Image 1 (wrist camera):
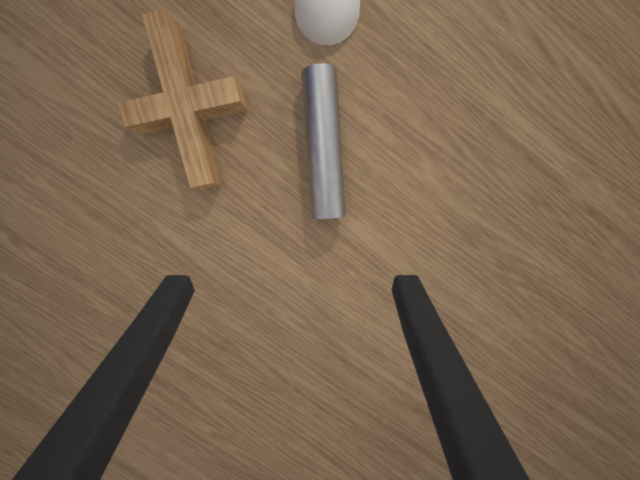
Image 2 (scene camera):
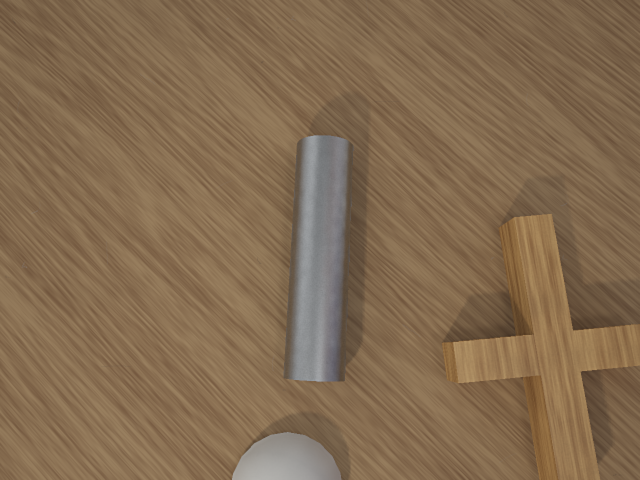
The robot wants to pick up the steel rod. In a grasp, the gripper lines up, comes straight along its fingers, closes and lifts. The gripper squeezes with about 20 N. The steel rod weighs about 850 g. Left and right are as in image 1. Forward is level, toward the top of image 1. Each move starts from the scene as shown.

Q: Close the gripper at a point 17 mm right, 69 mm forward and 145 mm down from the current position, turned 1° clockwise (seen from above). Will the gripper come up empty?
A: Yes.

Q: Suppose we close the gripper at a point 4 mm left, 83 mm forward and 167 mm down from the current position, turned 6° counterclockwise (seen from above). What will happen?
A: It's held firmly, and lifts cleanly.

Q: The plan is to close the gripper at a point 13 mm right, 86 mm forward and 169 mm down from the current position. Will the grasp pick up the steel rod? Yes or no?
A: Yes
